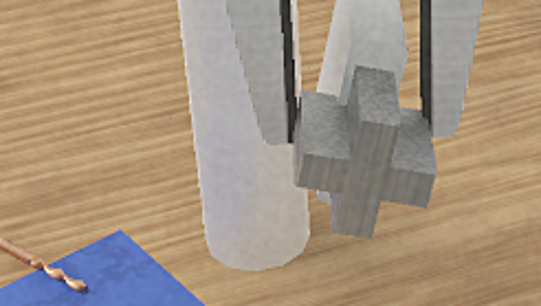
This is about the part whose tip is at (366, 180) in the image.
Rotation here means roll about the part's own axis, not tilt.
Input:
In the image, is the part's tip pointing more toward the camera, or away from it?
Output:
Toward

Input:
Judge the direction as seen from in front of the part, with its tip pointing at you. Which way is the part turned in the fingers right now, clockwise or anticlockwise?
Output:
Clockwise

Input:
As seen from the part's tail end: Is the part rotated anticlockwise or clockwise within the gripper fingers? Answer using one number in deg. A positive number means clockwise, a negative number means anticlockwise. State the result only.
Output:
-14

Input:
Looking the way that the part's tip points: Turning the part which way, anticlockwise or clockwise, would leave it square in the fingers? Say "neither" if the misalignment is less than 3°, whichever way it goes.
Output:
Clockwise

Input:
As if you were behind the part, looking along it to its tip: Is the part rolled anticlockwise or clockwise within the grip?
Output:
Anticlockwise
